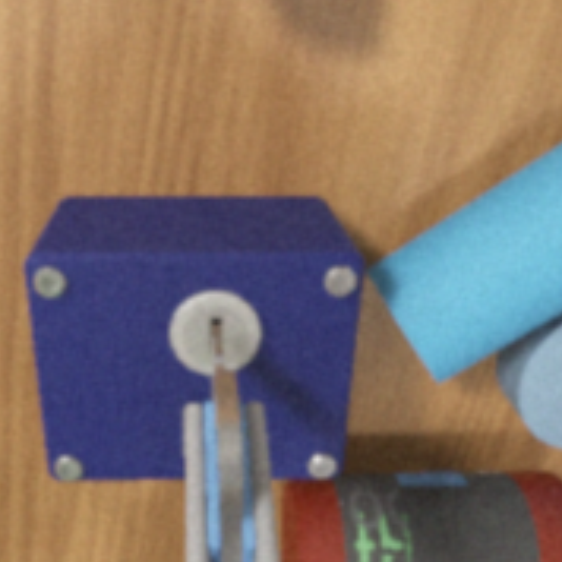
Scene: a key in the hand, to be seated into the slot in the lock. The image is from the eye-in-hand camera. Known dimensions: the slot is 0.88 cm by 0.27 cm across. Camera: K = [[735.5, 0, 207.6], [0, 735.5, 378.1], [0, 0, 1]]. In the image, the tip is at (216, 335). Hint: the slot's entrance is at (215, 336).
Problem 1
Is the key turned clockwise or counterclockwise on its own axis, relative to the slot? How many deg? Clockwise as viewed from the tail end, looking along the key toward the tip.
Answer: 2° counterclockwise

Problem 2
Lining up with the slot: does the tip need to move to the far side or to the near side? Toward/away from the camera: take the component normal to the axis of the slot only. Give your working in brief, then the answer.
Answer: Tip at (216, 335), slot at (215, 336)
Gap along the axis ≈ 5.5 mm
Pushed straight in, it lands at (215, 324)
Its miss has a component of 11.3 px to the near side
Scale that way ≈ 4.29 px/mm
Offset = 11.3 / 4.29 = 2.6 mm
So: far side

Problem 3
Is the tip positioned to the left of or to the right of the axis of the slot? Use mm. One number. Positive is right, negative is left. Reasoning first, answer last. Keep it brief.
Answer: Tip at (216, 335), slot at (215, 336)
Gap along the axis ≈ 5.5 mm
Pushed straight in, it lands at (215, 324)
Its miss has a component of 1.0 px right
Scale that way ≈ 4.72 px/mm
Offset = 1.0 / 4.72 = 0.2 mm
So: 0.2

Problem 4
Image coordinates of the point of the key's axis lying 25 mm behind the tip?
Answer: (221, 396)

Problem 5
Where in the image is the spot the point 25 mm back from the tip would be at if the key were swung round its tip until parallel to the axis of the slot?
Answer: (222, 396)
